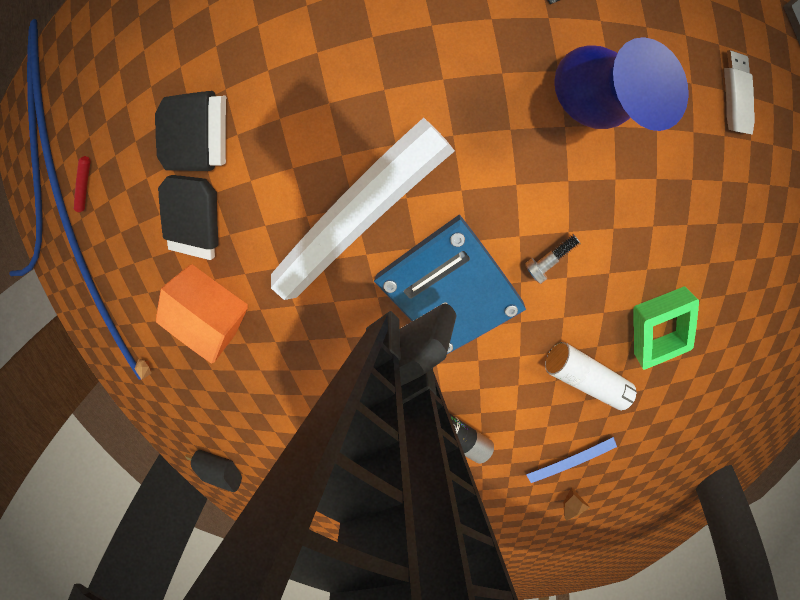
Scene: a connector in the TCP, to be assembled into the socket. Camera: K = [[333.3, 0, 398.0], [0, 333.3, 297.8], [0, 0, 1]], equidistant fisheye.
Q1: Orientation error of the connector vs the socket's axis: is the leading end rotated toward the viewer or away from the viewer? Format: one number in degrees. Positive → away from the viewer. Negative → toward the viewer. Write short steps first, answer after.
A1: Leading end at (415, 325)
20 mm back along its center line: (403, 349)
If it were straight, that would be at (411, 359)
The difference has a component of 8.5 px toward the viewer
At about 2.15 px/mm, that's 8.5 / 2.15 = 4.0 mm
Its back end leans asin(4.0 / 20) = 12° that way, so its leading end points away from the viewer
Answer: 12

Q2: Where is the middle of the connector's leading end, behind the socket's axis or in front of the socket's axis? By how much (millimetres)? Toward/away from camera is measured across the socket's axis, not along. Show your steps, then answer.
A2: Leading end at (415, 325), socket at (435, 275)
Gap along the axis ≈ 18.8 mm
Pushed straight in, it lands at (419, 300)
Its miss has a component of 26.5 px away from the viewer
Scale that way ≈ 2.0 px/mm
Offset = 26.5 / 2.0 = 13.2 mm
Answer: Behind, 13.2 mm

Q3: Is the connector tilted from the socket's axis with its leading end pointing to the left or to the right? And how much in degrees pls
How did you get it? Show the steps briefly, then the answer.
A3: Leading end at (415, 325)
20 mm back along its center line: (403, 349)
If it were straight, that would be at (411, 359)
The difference has a component of 8.2 px to the left
At about 2.89 px/mm, that's 8.2 / 2.89 = 2.8 mm
Its back end leans asin(2.8 / 20) = 8° that way, so its leading end points to the right
Answer: Right, 8 degrees
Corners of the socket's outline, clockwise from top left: (402, 291), (463, 249), (471, 259), (410, 299)
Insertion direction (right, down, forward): [0.12, -0.52, 0.84]
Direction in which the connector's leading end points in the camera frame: [0.25, -0.33, 0.91]
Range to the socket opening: 14.1 cm
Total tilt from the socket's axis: 14 degrees
